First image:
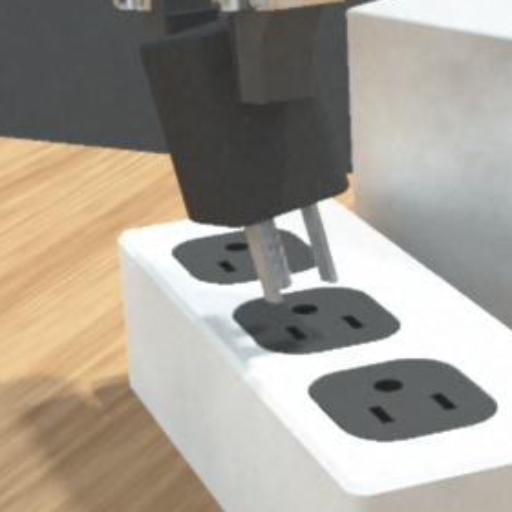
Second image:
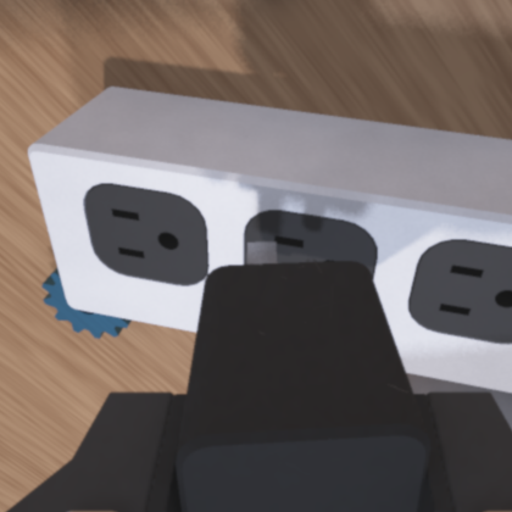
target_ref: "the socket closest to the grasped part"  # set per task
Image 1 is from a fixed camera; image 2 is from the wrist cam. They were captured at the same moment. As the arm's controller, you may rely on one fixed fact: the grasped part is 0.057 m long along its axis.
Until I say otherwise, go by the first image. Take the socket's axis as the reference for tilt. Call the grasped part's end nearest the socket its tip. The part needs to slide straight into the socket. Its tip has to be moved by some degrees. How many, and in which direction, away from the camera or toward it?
10 degrees, away from the camera.
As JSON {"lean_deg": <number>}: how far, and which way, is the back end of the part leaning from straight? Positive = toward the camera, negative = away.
{"lean_deg": -10}
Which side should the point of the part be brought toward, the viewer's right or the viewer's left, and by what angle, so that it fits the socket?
The viewer's left, 13°
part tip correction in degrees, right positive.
-13
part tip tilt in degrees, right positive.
13
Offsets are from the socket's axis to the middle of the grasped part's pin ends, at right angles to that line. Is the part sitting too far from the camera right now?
No
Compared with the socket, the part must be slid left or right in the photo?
Right
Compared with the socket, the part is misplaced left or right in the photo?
Left
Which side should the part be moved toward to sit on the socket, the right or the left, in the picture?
right
